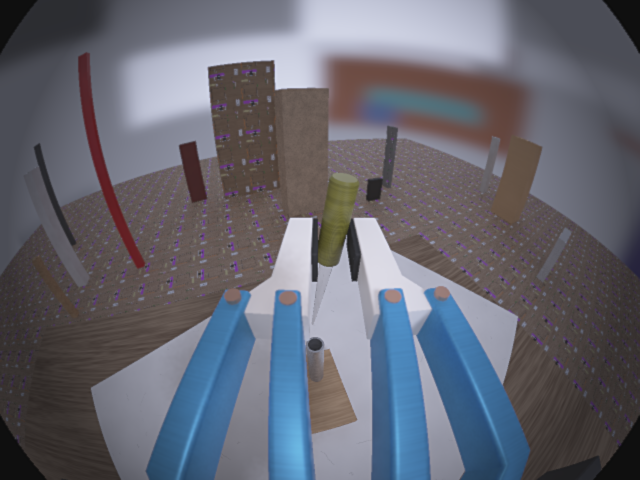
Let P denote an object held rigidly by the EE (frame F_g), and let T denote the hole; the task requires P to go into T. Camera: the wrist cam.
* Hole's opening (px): [315, 344]
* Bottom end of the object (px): [312, 323]
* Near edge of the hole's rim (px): [315, 350]
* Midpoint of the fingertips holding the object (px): [332, 231]
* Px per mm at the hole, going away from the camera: 1.2
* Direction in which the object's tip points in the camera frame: [-0.15, 0.81, 0.57]
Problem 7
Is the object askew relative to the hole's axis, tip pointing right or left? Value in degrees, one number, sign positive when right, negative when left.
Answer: -8
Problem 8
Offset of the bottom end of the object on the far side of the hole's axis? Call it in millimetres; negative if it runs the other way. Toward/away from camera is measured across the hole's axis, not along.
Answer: 4
